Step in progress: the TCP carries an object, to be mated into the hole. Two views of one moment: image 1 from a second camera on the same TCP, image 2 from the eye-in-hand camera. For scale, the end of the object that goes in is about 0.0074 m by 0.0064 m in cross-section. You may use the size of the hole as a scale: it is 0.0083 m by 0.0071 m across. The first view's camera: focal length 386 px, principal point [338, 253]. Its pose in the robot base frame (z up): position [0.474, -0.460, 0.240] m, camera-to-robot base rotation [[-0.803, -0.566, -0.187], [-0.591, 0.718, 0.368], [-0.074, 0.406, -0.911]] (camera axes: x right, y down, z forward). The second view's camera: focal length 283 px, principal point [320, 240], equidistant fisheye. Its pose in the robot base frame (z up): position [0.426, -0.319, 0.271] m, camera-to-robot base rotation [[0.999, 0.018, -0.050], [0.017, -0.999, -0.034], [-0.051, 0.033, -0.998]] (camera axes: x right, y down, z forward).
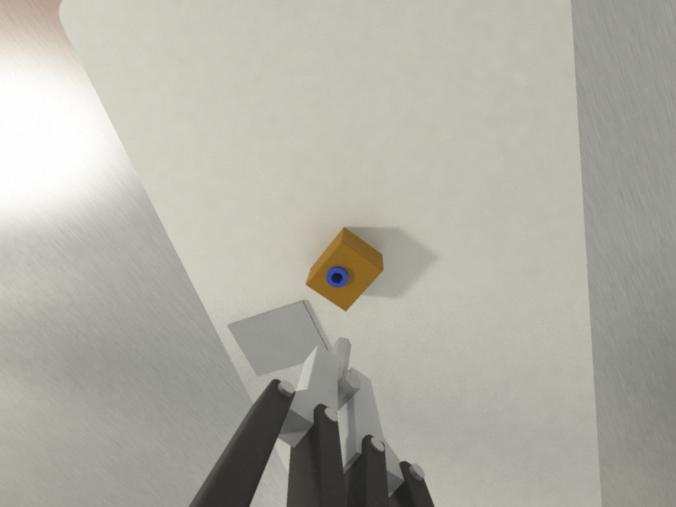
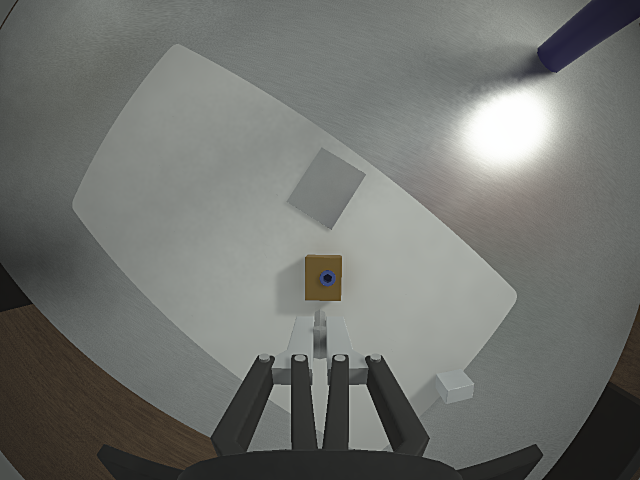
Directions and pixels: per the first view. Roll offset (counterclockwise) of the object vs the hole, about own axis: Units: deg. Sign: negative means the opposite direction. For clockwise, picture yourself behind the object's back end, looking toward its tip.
1

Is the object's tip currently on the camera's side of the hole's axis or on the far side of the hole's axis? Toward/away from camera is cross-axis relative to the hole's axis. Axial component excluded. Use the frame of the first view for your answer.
camera's side

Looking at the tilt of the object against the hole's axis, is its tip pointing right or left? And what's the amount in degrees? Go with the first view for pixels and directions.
3° right
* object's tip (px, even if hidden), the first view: [343, 343]
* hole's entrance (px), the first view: [337, 278]
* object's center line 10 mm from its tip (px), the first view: [340, 357]
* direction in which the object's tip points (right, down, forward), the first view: [0.11, -0.38, 0.92]
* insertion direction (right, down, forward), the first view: [0.07, -0.41, 0.91]
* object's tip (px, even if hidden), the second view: [320, 314]
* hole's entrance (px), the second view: [327, 278]
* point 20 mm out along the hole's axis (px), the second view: [327, 282]
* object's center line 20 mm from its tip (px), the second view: [320, 325]
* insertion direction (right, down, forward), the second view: [0.05, -0.03, 1.00]
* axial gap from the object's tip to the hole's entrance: 74 mm
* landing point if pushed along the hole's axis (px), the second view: [324, 290]
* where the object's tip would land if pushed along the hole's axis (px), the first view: [350, 268]
